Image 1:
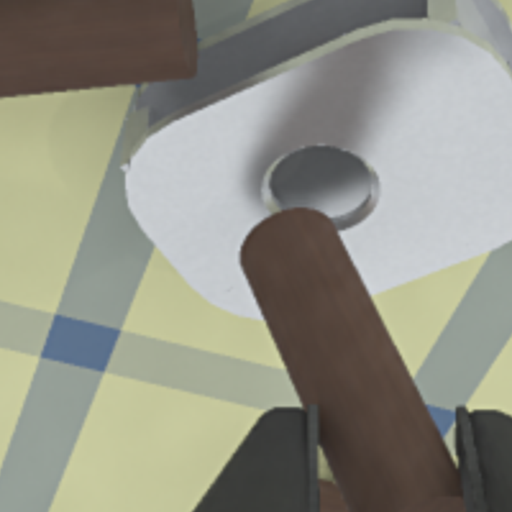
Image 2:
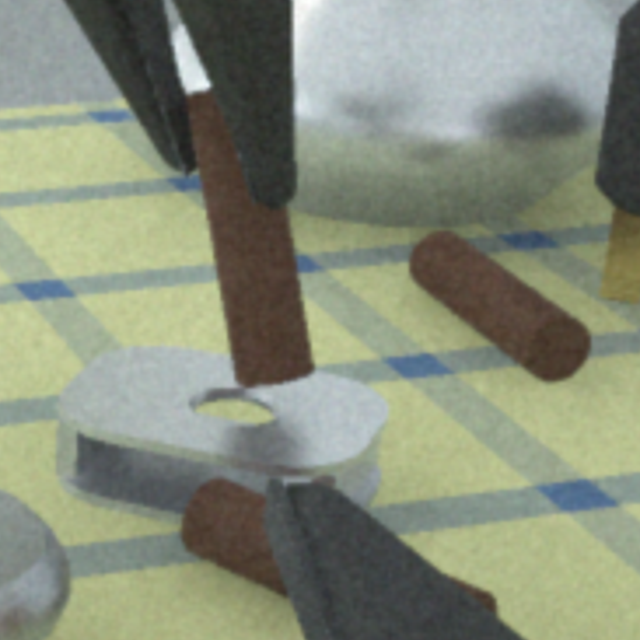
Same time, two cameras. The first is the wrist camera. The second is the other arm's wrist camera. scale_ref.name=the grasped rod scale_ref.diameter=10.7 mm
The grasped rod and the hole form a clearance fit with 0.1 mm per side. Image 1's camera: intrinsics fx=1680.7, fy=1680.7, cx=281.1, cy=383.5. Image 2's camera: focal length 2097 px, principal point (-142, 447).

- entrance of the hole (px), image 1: (321, 190)
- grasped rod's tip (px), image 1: (288, 247)
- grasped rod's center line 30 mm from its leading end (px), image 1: (387, 456)
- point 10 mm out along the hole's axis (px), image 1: (320, 257)
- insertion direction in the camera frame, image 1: [0.02, -0.75, 0.66]
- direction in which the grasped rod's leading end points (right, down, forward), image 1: [-0.30, -0.70, 0.65]
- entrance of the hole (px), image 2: (234, 406)
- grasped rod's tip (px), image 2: (275, 377)
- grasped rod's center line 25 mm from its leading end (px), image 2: (244, 196)
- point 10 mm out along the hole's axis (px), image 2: (240, 338)
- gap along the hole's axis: 4.6 mm
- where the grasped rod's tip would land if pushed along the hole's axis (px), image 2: (272, 408)
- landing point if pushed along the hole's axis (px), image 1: (288, 217)

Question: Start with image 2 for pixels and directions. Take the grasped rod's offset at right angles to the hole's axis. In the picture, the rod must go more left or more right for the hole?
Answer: More left

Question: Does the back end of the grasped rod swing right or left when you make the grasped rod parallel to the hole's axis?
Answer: right

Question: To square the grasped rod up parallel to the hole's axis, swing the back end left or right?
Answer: right

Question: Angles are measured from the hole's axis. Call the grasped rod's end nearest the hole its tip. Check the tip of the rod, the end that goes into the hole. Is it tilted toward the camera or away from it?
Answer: Toward the camera
